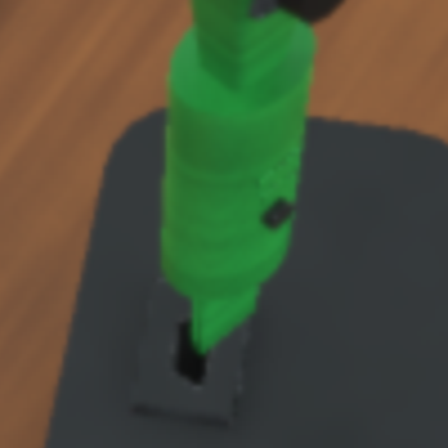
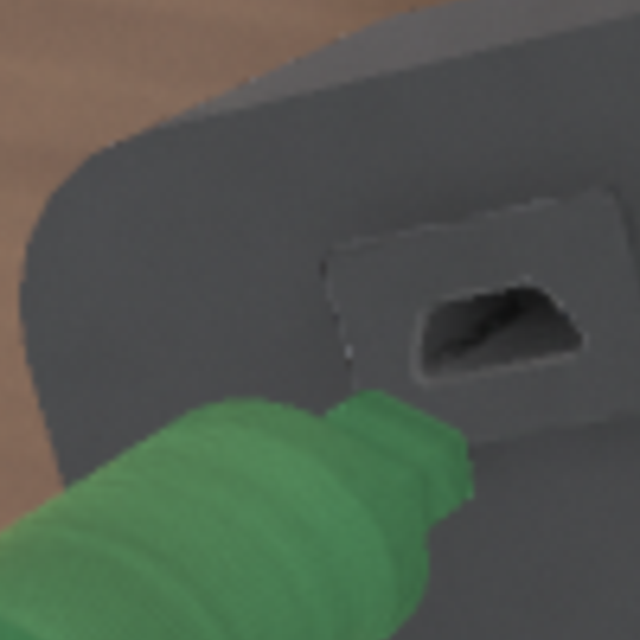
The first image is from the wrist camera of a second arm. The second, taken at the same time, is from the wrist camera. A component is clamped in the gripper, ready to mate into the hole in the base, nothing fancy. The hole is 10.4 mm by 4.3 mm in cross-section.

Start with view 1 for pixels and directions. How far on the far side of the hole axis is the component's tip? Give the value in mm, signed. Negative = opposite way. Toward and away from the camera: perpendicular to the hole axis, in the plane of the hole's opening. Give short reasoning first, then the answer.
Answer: View 1: leading end at (218, 325), hole at (192, 346)
View 2: leading end at (408, 434), hole at (490, 331)
Let g be the gap along the axis, d the offset away from view 1's camera, and s the offset to the right in view 1
s ≈ 2.9 mm
In view 1 it looks 2.7 mm out along the axis: 0.52 g + 0.85 d - 0.01 s = 2.7
In view 2 it looks 7.0 mm out along the axis: 0.44 g - 0.86 d + 0.26 s = 7.0
Solving: g = 9.3 mm, d = -2.5 mm
So: -2.5
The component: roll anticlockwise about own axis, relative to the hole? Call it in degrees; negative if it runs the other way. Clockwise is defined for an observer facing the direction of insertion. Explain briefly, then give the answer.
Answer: Across its leading end, its midline runs from (208, 317) to (227, 333)
Matched to the hole, that would run from (205, 323) to (231, 327)
So it's rolled about 37° clockwise
So: -37
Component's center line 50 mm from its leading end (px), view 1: (243, 52)
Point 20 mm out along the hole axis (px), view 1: (198, 254)
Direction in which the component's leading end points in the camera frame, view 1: [0.02, 0.46, 0.89]
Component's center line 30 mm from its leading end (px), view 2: (173, 606)
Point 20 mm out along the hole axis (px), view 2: (352, 427)
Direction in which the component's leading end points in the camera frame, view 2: [0.47, -0.18, 0.87]
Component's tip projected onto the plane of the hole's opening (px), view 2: (469, 389)
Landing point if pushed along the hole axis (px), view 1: (214, 365)
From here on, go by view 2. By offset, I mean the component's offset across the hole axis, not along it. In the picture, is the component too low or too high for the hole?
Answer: It's too low in the picture.
